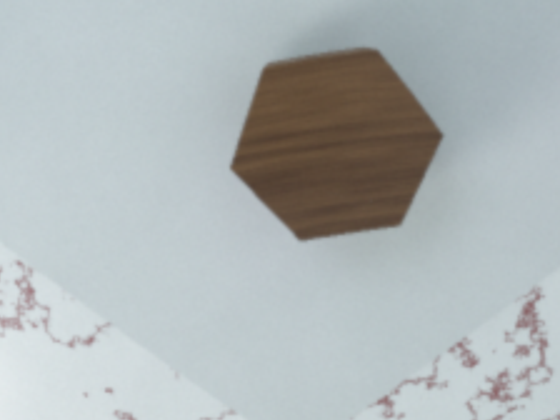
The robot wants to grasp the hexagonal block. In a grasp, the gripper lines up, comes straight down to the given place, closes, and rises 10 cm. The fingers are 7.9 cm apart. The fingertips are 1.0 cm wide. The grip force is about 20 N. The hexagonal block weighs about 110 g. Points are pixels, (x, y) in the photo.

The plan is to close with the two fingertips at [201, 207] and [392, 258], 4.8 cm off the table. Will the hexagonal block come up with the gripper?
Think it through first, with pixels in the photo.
Way in: clear.
Between the pads: nothing. They close 0.9 cm short of it.
Answer: No
